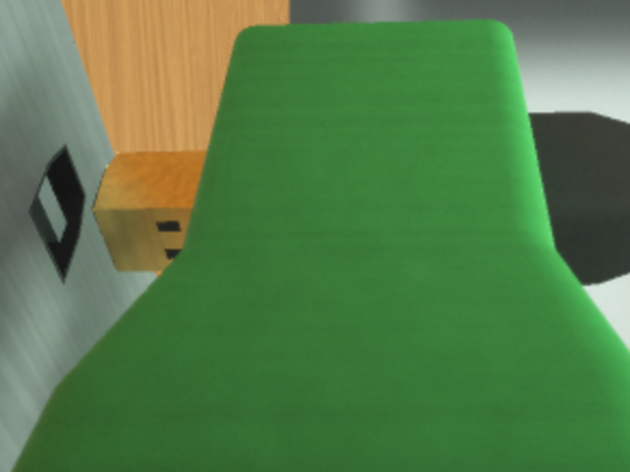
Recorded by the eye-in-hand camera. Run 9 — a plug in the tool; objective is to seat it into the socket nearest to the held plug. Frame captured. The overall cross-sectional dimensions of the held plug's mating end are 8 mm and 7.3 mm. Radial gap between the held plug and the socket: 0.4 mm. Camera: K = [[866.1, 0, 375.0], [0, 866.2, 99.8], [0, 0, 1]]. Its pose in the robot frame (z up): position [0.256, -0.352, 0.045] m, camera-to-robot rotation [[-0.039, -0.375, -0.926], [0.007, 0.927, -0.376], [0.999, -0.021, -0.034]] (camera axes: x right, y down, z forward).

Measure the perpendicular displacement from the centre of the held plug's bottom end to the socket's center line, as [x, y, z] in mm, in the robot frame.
[0.0, 0.0, 0.0]
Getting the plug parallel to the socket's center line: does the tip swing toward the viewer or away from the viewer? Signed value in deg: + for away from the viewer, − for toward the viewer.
0
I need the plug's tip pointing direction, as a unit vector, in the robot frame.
[0.00, 0.00, -1.00]
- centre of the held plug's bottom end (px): (113, 207)
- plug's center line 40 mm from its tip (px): (594, 197)
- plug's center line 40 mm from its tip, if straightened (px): (595, 199)
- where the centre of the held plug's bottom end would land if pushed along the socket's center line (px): (61, 208)
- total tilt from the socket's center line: 0°
